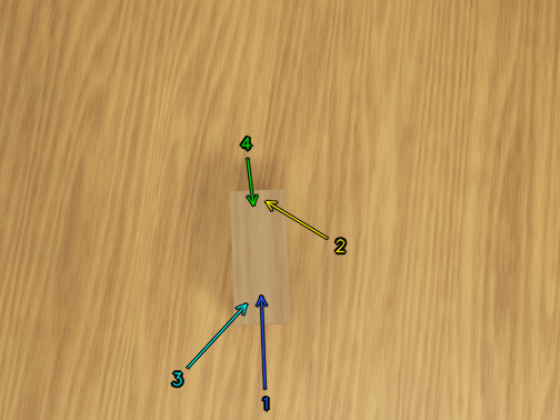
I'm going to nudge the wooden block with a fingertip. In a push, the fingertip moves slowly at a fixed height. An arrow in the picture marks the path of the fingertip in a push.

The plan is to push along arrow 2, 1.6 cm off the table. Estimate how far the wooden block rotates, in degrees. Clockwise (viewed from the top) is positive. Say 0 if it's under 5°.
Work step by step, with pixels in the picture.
The push goes from (326, 238) to (266, 201).
In the picture, it goes mostly left.
The center of mass is at (260, 260).
The push's line passes above the center of mass.
Pushing left, above the center of mass, turns it counterclockwise.
Answer: -25
